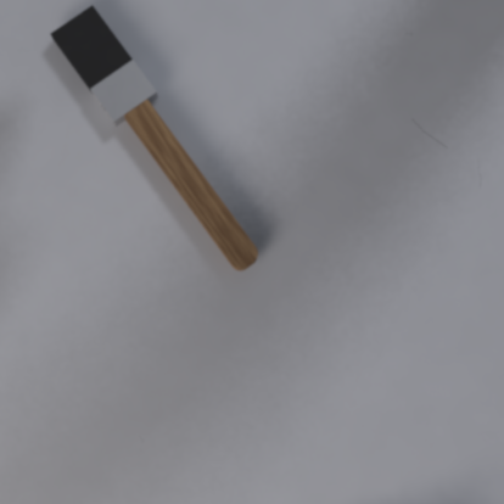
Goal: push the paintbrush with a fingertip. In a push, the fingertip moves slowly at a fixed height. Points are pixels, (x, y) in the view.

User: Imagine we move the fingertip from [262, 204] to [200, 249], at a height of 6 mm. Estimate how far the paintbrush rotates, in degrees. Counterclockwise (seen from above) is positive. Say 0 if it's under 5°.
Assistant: -16
